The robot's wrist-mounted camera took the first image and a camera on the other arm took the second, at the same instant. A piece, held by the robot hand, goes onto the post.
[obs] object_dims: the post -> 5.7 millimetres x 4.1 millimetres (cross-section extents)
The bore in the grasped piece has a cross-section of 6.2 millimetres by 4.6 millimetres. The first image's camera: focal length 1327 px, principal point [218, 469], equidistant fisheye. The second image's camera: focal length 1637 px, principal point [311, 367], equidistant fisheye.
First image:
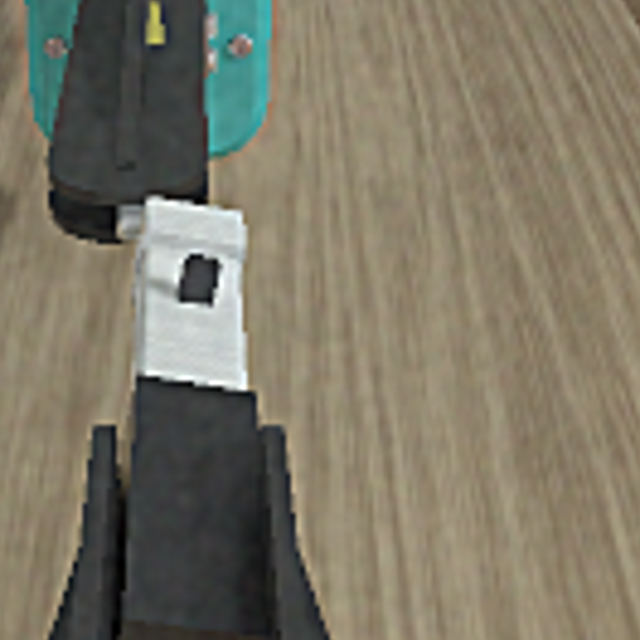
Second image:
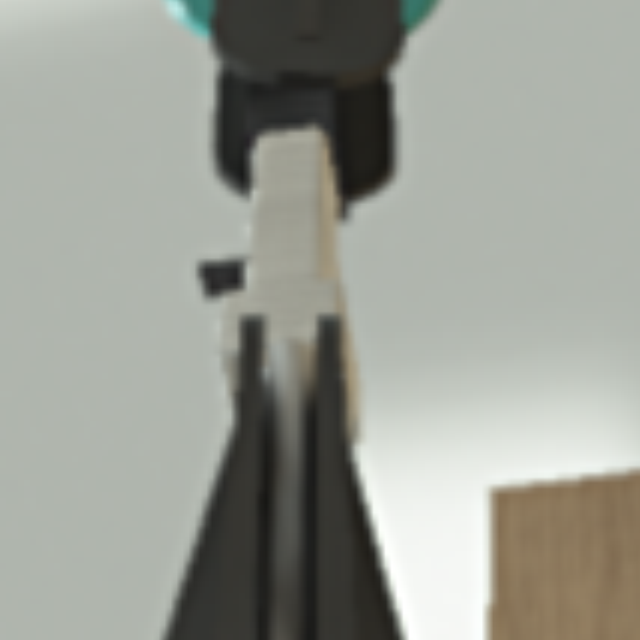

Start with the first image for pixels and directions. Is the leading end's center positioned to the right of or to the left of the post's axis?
Right

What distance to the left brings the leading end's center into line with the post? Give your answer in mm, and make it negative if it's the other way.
+7.0

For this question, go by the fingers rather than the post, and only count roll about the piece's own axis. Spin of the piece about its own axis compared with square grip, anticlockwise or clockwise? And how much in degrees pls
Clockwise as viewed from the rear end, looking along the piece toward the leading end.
Clockwise, 10.9 degrees

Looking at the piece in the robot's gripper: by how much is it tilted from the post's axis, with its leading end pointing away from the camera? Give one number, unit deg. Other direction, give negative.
-0.6

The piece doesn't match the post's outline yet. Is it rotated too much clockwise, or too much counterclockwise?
It's rotated too much clockwise.

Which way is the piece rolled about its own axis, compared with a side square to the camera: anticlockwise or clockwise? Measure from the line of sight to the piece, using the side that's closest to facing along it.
Clockwise
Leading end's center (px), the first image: [187, 240]
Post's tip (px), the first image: [137, 233]
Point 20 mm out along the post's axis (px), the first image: [132, 309]
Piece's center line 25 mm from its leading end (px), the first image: [187, 341]
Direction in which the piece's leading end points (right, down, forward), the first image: [-0.02, -0.63, 0.78]
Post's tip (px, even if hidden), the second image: [291, 357]
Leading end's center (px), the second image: [290, 402]
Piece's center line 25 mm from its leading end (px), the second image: [295, 255]
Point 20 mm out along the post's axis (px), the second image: [293, 236]
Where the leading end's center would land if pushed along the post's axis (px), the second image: [290, 416]
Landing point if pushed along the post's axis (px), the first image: [187, 233]

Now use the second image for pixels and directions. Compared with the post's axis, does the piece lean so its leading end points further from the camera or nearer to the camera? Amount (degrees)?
0.0 degrees
